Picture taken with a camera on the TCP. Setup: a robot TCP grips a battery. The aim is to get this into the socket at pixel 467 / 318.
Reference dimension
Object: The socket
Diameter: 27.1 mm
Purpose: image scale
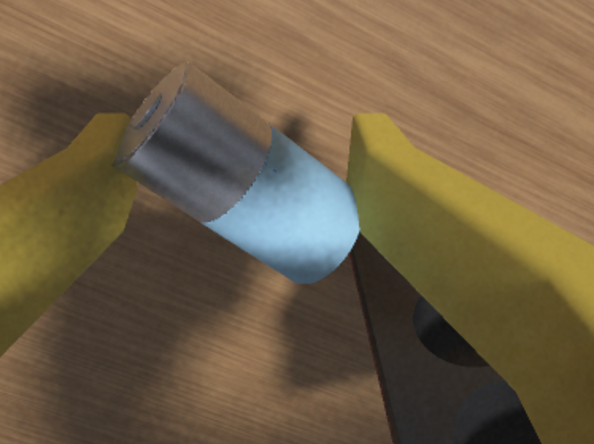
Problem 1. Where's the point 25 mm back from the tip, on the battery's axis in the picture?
[241, 176]
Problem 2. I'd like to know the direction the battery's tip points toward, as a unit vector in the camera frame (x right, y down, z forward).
[0.75, 0.57, 0.33]
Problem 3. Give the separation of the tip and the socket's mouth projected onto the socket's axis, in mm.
40.0
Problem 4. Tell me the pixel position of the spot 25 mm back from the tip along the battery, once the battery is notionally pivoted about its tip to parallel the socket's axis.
[287, 147]
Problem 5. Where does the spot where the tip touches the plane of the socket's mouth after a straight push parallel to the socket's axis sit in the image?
[364, 342]
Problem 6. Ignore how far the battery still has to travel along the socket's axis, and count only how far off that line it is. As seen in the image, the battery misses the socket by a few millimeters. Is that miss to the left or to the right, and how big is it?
To the left, 27.2 mm
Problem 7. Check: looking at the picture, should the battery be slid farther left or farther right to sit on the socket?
Farther right
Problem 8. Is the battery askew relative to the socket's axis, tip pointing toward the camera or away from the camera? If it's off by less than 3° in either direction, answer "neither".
away
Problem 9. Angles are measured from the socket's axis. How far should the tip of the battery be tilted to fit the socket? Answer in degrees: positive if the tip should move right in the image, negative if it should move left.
-28°
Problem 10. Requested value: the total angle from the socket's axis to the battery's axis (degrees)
28
